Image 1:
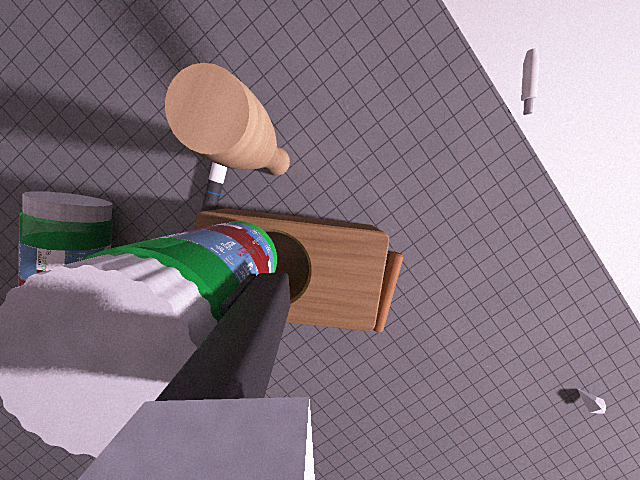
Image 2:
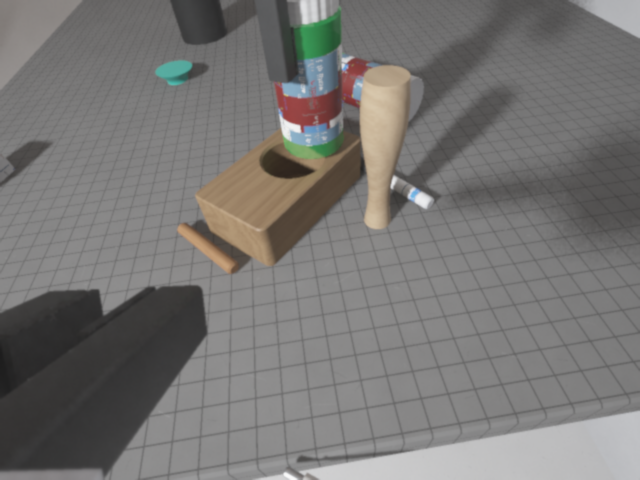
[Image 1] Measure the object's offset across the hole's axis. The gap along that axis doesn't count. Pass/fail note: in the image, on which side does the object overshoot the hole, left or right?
Left
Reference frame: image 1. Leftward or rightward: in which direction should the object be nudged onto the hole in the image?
Rightward
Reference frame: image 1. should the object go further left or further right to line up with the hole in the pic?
further right
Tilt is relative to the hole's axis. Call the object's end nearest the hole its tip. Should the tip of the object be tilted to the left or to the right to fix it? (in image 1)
The tip should be tilted to the right.
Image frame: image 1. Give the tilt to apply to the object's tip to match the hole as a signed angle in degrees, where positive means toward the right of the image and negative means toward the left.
+2°
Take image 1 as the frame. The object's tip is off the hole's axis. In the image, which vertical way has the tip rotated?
Down
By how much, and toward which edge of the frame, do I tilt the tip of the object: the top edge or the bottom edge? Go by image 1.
2° toward the top edge
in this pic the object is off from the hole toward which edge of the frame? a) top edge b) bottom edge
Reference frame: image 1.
a
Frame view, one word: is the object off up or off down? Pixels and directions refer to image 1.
up
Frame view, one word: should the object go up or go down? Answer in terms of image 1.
down
